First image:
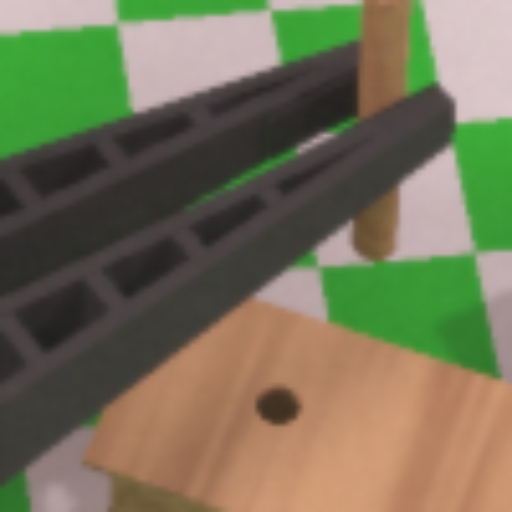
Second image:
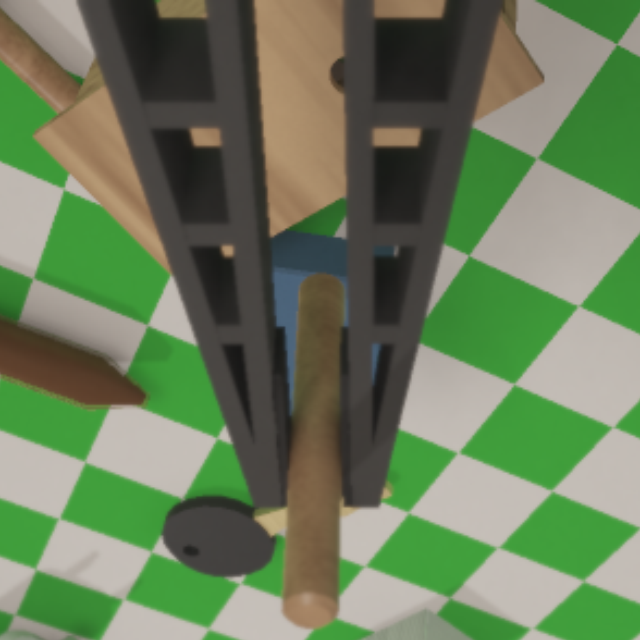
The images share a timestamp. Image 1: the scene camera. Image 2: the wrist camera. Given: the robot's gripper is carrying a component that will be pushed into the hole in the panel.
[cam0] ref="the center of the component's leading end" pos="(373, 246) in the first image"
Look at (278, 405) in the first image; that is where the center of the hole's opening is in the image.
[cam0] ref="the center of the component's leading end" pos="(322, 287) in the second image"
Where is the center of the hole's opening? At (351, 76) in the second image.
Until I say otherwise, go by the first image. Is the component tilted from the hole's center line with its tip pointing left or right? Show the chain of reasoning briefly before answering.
Tip at (373, 246)
30 mm back along its center line: (382, 93)
If it were straight, that would be at (396, 110)
The difference has a component of 16.6 px left
At about 8.31 px/mm, that's 16.6 / 8.31 = 2.0 mm
Its rear end leans asin(2.0 / 30) = 4° that way, so its tip points right
=> Right

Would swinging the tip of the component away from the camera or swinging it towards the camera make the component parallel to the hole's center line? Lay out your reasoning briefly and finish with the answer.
If it were straight, the component would be seen about 34° from end-on
It's seen about 38° from end-on
Its rear end leans 38 - 34 = 4° away from the camera, so its tip points towards the camera
=> Away

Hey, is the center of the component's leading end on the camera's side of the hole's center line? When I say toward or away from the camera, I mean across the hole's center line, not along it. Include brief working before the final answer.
The first image: tip at (373, 246), hole at (278, 405)
The second image: tip at (322, 287), hole at (351, 76)
Let g be the gap along the axis, d the offset away from the first image's camera, and s the offset to the right in the first image
s ≈ 9.1 mm
In the first image it looks 21.5 mm out along the axis: 0.52 g + 0.85 d - 0.01 s = 21.5
In the second image it looks 1.6 mm across the axis (right is positive): 0.86 d - 0.51 s = 1.6
Solving: g = 29.7 mm, d = 7.3 mm
=> No
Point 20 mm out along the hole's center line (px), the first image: (289, 324)
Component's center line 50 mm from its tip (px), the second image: (310, 611)
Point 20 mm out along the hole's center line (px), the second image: (334, 163)
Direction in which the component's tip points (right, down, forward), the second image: [0.00, -0.77, 0.64]
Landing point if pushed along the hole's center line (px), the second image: (347, 151)
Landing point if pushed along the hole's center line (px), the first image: (353, 369)
